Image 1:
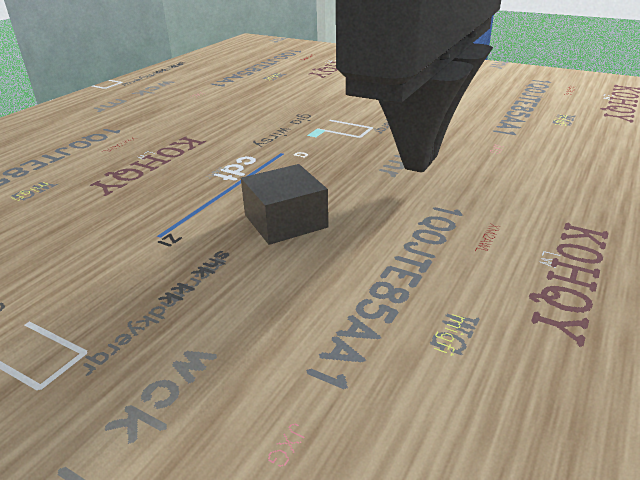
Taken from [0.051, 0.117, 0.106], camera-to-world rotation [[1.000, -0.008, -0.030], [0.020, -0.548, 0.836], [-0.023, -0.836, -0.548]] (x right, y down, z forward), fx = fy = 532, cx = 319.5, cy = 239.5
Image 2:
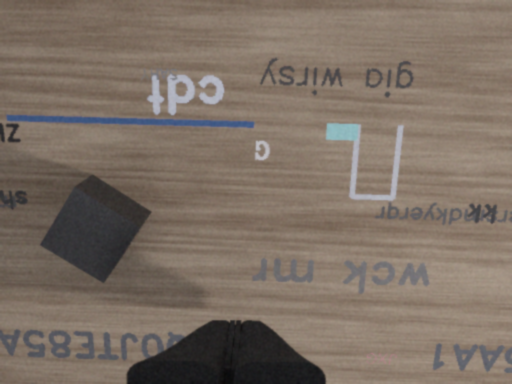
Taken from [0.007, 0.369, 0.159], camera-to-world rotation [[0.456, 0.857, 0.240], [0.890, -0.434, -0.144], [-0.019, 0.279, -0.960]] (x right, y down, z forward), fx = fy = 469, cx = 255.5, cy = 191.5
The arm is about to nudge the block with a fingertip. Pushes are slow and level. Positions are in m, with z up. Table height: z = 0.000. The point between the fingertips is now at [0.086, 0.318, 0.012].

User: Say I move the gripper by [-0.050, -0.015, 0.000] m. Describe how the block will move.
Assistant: It slides, and turns counterclockwise by about 20° (seen from above).
